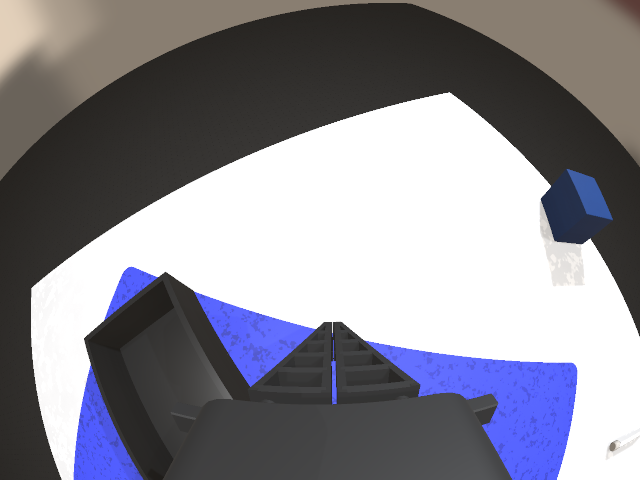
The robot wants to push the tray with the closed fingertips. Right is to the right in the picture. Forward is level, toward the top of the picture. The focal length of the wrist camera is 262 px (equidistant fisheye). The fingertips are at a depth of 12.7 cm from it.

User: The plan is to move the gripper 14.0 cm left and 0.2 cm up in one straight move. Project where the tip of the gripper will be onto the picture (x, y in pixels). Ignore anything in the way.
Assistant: (117, 310)

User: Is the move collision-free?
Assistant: No

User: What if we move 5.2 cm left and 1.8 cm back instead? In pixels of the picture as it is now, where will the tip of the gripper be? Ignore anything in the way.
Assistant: (232, 356)
